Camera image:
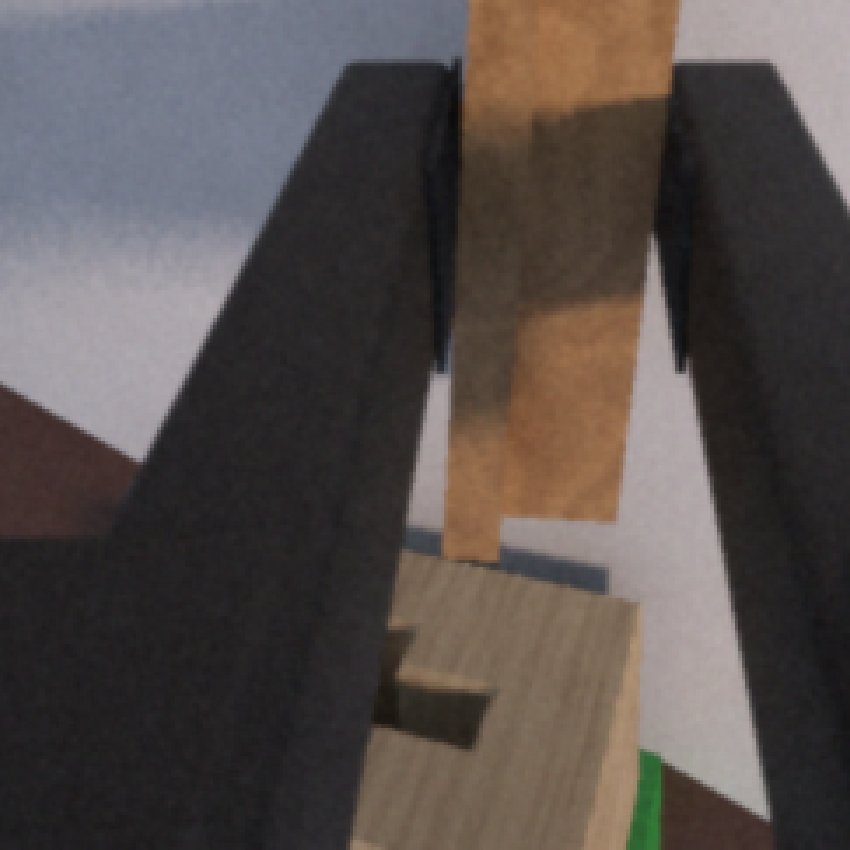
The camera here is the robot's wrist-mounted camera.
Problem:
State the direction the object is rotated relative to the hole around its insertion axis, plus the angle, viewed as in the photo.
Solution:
counterclockwise, 15°

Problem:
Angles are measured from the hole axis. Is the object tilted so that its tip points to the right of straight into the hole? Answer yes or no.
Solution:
no

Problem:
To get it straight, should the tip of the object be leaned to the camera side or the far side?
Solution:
Lean it 2° to the camera side.

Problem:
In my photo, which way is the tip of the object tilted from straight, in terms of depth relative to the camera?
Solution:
Away from the camera

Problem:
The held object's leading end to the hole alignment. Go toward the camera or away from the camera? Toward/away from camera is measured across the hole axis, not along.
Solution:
Away

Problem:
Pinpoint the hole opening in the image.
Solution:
[408, 698]

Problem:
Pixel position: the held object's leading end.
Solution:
[532, 500]

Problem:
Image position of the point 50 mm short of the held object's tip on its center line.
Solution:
[564, 125]

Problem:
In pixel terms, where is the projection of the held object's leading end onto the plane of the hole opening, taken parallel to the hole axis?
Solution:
[534, 709]

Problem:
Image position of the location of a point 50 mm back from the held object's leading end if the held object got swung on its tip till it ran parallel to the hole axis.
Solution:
[527, 118]
